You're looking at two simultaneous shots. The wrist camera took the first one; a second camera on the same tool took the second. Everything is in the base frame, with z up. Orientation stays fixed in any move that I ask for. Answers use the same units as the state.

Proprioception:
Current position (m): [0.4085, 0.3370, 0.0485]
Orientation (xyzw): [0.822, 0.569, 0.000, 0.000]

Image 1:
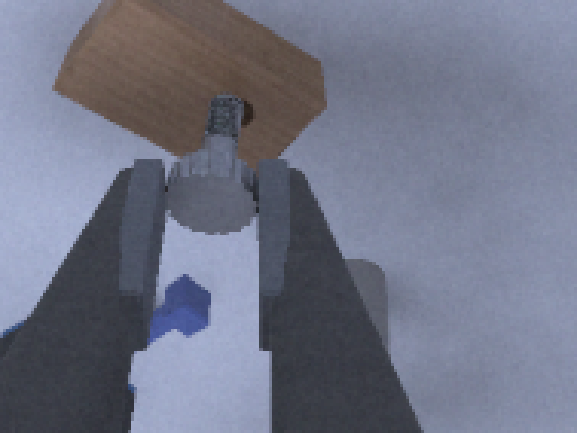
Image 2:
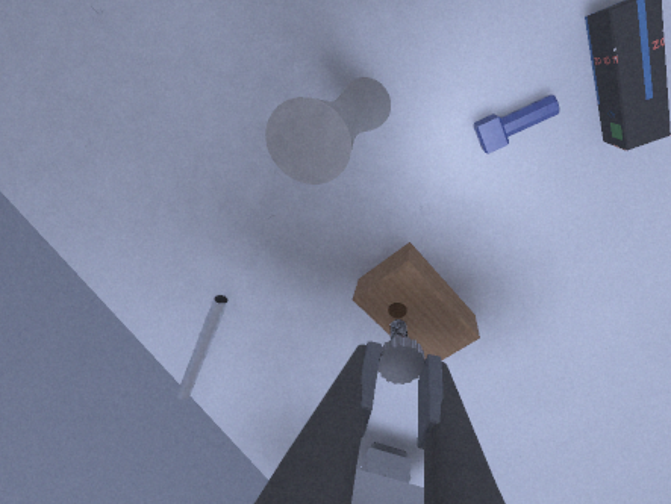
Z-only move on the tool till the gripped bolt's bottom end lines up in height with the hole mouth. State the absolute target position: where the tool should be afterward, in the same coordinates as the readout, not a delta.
[0.4085, 0.3370, 0.0446]
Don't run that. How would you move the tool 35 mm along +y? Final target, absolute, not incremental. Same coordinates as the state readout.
[0.4085, 0.3720, 0.0485]
